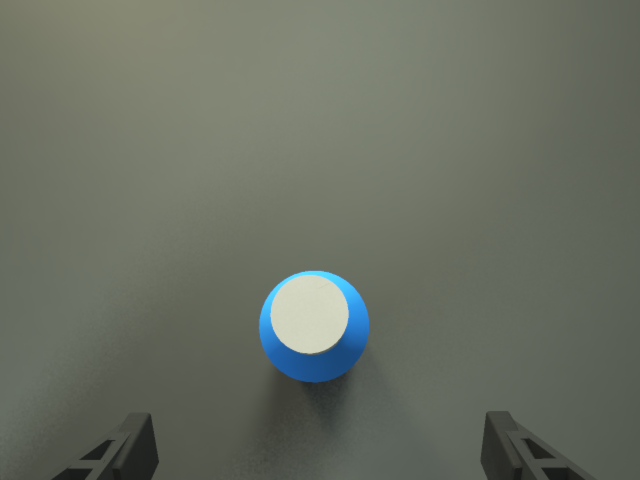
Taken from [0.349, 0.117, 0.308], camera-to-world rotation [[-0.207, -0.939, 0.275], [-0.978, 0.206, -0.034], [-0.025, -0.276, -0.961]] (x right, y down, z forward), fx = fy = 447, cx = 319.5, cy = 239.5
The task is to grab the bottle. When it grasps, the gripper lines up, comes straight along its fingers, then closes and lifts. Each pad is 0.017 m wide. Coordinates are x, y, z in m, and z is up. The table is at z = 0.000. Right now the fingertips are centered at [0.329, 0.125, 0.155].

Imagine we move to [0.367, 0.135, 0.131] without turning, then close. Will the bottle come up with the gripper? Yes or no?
Yes

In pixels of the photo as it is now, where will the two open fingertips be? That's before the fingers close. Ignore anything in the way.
[144, 330] and [407, 328]

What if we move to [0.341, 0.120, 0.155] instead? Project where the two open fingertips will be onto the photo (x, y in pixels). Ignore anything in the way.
[169, 396] and [488, 394]

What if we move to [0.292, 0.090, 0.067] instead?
[304, 475] and [518, 474]

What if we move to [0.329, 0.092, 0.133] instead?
[267, 408] and [550, 407]
